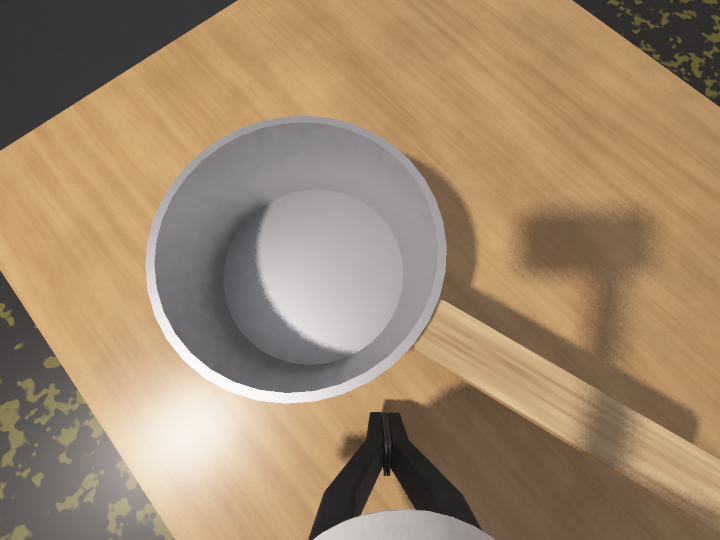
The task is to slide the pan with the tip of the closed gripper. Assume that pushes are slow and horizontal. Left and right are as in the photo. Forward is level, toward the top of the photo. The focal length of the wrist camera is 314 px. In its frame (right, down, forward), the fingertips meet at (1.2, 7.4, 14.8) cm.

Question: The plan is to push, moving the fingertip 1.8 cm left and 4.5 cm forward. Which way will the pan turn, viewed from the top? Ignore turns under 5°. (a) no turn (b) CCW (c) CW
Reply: a

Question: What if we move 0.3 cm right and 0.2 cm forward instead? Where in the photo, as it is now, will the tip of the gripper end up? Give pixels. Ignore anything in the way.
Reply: (391, 420)

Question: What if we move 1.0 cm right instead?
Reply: (405, 426)

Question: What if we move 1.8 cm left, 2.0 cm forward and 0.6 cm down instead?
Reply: (346, 380)

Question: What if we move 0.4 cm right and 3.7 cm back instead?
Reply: (395, 516)

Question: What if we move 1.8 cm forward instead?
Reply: (383, 385)

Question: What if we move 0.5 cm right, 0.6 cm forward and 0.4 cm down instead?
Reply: (394, 411)
